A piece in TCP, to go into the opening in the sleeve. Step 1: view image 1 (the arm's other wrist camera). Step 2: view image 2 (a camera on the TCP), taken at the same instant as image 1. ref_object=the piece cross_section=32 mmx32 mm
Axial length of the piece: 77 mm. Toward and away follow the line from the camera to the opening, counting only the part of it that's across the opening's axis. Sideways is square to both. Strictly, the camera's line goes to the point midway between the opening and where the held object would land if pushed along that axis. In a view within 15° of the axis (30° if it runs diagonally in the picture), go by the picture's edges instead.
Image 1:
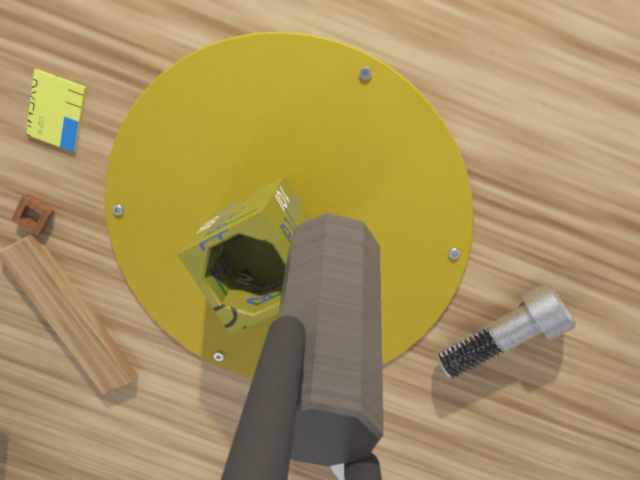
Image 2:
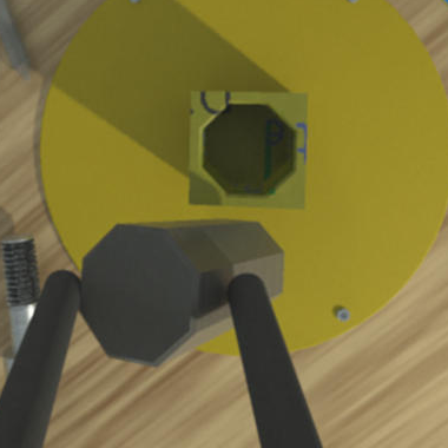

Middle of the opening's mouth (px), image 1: [245, 275]
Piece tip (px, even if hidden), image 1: [333, 246]
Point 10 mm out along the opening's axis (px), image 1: [240, 286]
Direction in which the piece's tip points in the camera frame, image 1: [0.06, -0.68, 0.73]
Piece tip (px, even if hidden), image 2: [239, 266]
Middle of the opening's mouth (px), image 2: [247, 149]
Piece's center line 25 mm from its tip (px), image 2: [213, 273]
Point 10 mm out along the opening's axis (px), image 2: [247, 152]
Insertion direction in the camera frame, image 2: [0.14, -0.03, 0.99]
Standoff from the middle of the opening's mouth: 8 mm
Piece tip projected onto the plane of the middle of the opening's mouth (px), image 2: [239, 260]
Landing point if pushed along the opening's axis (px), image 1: [335, 238]

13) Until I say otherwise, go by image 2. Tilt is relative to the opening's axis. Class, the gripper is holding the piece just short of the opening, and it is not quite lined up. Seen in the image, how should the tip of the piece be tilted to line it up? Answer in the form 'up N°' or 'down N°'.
up 8.7°

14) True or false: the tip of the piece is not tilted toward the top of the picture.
True

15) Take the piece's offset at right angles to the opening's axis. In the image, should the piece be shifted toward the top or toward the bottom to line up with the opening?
Toward the top

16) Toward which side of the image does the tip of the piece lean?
Right

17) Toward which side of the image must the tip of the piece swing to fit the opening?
Left
